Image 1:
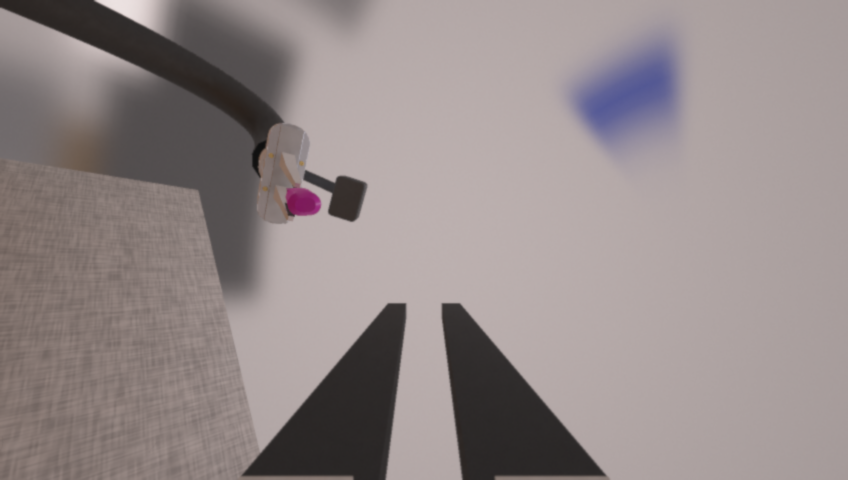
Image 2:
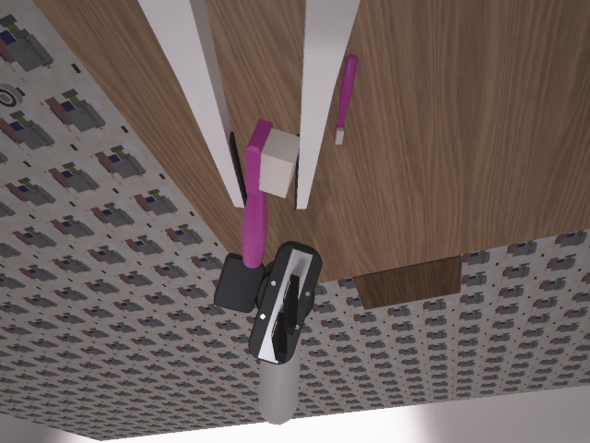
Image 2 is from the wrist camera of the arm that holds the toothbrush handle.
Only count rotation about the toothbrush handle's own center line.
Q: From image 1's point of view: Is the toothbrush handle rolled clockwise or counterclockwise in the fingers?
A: counterclockwise

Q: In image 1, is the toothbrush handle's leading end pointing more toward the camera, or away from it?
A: toward
